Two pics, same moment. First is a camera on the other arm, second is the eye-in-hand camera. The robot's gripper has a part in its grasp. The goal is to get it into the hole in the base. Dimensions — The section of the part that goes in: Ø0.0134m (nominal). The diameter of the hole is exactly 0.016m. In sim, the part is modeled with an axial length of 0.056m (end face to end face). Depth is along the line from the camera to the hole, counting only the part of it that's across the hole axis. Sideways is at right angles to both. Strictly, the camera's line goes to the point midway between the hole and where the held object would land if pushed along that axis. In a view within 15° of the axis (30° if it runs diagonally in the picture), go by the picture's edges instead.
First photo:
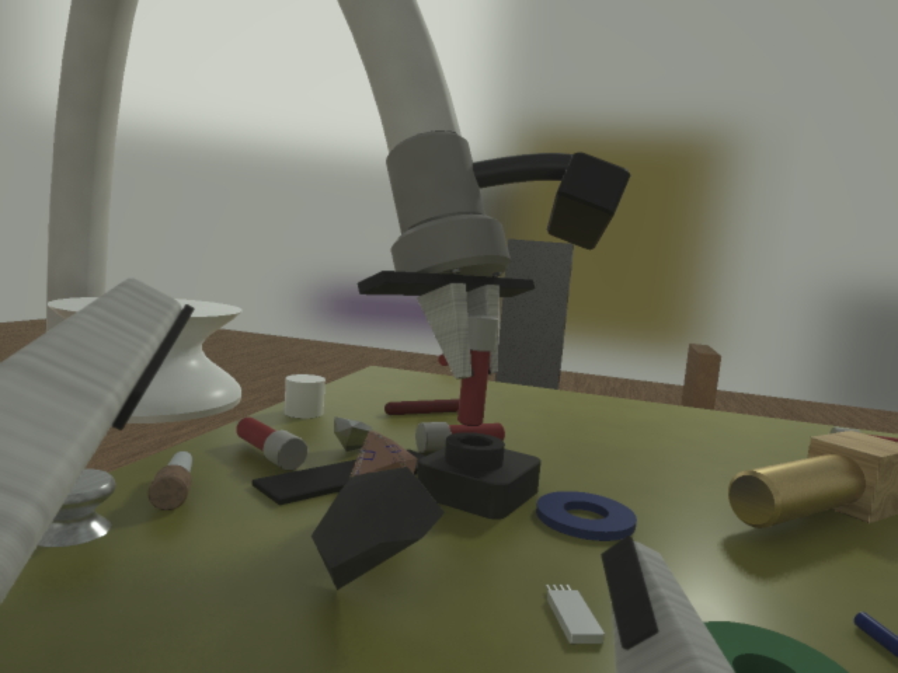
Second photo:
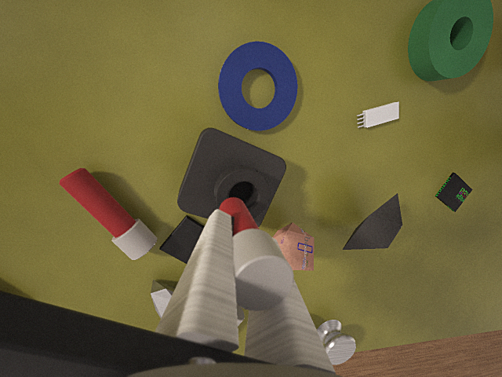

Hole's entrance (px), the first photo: (475, 440)
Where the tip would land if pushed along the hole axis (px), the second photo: (230, 204)
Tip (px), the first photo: (470, 423)
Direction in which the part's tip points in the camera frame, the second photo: [-0.23, -0.28, 0.93]
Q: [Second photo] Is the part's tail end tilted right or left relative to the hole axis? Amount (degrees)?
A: 0°
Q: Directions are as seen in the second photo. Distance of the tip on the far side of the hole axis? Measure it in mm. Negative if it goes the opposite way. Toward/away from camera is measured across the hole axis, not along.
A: 0.2
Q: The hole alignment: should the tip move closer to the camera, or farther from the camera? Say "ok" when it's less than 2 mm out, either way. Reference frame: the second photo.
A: ok
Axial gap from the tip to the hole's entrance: 6.6 mm
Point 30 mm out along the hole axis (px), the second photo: (259, 220)
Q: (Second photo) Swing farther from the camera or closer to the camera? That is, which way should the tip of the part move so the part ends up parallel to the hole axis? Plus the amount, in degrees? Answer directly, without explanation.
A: 1° closer
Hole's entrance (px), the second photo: (244, 196)
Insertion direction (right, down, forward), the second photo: [-0.24, -0.29, 0.93]
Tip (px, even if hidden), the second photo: (232, 209)
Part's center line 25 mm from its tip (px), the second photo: (241, 232)
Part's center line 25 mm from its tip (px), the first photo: (474, 375)
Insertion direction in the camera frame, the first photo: [-0.08, 0.99, 0.13]
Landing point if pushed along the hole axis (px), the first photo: (469, 435)
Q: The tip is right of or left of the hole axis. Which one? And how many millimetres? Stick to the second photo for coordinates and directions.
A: 8.5 mm left
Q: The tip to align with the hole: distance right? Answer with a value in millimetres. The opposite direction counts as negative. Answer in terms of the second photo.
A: 8.5
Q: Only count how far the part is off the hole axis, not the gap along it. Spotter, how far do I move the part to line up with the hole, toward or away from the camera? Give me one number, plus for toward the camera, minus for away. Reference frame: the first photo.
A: +7.7 mm
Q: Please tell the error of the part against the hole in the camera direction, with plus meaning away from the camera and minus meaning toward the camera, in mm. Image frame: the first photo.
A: +7.7 mm
